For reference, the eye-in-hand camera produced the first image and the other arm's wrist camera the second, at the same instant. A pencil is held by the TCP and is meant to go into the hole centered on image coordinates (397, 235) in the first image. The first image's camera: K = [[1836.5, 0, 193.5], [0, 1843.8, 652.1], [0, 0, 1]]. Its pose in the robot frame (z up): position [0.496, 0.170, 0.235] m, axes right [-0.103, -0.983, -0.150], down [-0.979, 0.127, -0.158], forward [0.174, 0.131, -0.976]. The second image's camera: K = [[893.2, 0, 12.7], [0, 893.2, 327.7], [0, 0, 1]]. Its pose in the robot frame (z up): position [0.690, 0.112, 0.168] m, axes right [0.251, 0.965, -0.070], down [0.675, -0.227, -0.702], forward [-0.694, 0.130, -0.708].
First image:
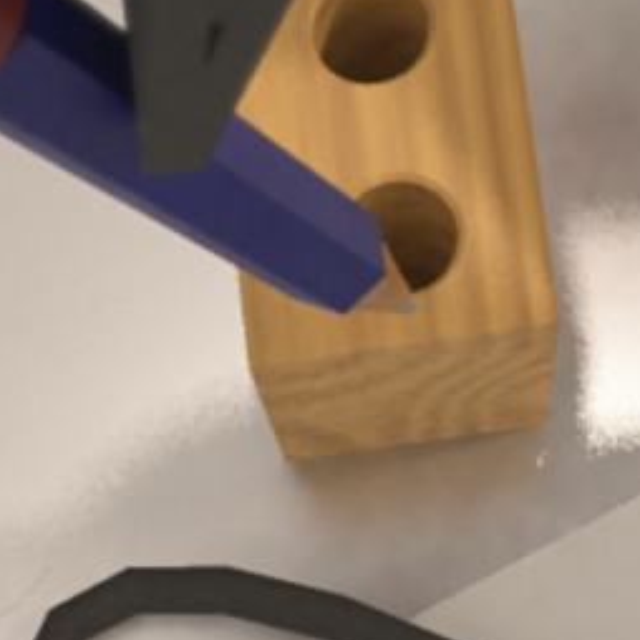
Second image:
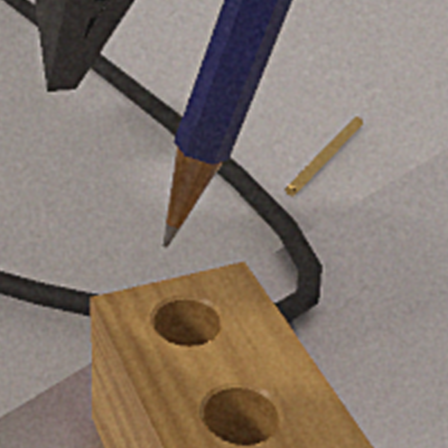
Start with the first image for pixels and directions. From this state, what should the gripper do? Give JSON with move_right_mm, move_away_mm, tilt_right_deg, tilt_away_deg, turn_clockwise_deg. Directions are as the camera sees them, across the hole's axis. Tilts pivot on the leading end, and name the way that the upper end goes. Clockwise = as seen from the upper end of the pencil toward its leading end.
{"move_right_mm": -0.7, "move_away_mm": 12.0, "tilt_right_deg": 18, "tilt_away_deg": 4, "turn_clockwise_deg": 0}
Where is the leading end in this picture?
[412, 308]
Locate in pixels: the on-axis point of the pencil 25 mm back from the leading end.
[322, 250]
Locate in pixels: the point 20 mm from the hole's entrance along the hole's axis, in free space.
[389, 159]
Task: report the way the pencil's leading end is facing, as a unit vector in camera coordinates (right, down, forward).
[0.44, 0.05, 0.90]
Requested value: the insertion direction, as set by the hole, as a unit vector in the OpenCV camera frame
[0.15, 0.16, 0.98]
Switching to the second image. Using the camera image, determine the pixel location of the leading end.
[165, 246]
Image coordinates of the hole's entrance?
[187, 319]
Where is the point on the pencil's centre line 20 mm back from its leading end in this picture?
[198, 157]
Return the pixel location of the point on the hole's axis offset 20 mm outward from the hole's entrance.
[194, 242]
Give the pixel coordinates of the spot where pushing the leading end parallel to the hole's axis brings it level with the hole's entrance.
[162, 281]
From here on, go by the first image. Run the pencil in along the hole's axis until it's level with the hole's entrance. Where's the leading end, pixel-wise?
[415, 338]
